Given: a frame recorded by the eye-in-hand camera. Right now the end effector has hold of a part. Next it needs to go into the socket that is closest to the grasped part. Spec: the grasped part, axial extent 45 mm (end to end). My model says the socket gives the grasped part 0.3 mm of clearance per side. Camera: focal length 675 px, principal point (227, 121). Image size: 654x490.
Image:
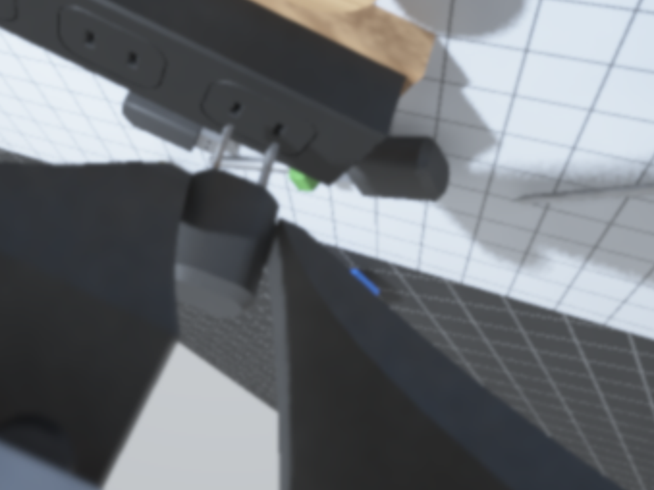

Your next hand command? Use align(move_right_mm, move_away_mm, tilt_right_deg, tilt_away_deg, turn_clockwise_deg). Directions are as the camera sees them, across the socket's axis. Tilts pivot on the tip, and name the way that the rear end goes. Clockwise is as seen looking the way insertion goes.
align(-0.3, 3.1, -5, 8, -1)
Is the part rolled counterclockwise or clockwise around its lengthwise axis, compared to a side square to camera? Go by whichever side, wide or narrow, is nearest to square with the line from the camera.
Clockwise
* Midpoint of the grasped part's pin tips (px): (249, 139)
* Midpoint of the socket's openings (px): (257, 120)
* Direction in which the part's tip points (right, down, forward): [0.26, -0.77, 0.59]
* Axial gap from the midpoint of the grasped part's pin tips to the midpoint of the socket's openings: 8 mm
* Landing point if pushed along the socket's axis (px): (260, 115)
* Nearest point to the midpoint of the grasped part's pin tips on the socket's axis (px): (246, 143)
